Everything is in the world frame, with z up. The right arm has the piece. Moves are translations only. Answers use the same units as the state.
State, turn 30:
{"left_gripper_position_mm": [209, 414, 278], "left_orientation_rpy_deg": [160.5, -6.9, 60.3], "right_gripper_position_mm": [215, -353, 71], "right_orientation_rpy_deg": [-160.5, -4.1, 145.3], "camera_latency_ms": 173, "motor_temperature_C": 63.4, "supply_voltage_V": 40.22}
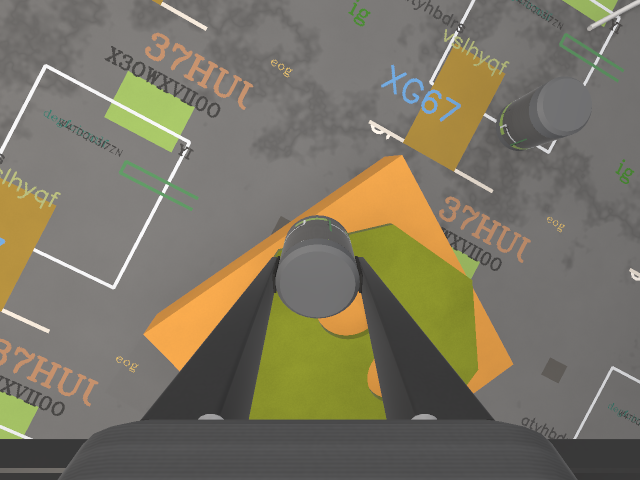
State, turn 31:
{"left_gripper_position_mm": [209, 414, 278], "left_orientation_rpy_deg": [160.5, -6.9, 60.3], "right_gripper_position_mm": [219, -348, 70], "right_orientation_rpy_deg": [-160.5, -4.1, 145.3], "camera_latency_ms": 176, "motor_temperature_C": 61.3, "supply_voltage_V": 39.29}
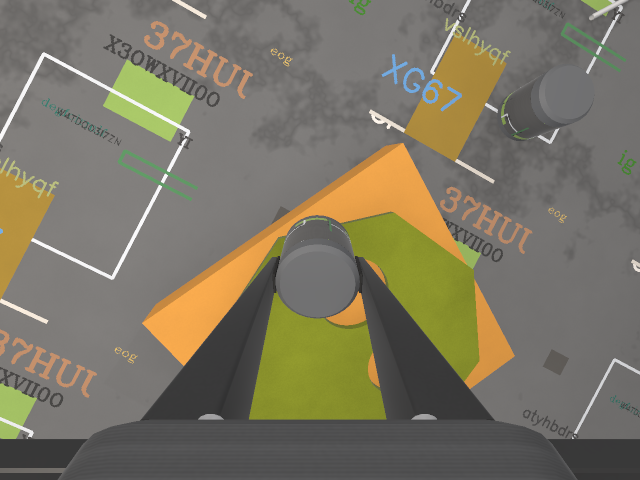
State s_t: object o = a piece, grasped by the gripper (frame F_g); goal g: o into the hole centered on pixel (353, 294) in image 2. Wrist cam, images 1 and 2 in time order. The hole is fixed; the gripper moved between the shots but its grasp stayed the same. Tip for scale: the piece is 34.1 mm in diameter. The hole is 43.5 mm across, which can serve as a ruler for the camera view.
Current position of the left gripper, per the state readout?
[209, 414, 278]

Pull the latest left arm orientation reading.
[160.5, -6.9, 60.3]
